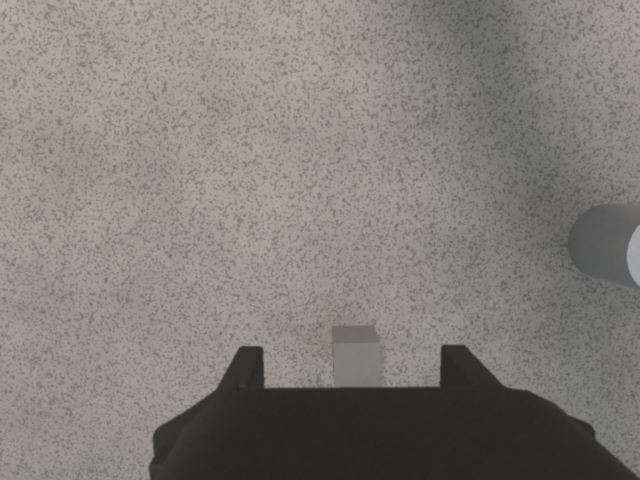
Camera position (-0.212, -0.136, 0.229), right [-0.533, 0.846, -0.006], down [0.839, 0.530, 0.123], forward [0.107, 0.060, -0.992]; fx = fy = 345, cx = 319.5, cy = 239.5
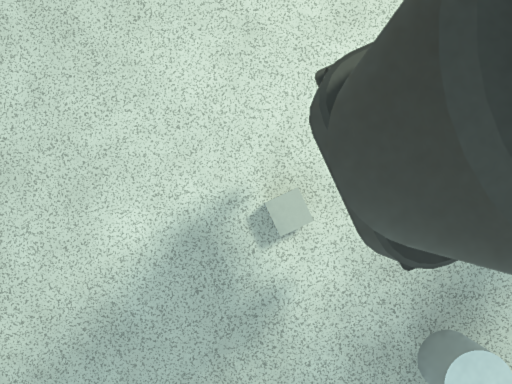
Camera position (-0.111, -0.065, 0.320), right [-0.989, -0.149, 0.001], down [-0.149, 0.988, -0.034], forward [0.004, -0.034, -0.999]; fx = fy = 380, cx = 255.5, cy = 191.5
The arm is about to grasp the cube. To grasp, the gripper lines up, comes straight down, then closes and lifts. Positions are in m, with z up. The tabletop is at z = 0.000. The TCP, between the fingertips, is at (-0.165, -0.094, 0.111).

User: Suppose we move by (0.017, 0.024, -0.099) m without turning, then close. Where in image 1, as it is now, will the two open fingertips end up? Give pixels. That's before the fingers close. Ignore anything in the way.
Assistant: (307, 335) and (403, 334)

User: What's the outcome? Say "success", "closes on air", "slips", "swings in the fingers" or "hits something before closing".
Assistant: success

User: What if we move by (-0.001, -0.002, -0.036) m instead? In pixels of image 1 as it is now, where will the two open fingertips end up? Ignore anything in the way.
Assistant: (273, 329) and (410, 328)

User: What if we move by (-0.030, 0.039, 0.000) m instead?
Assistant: (400, 360) and (577, 358)
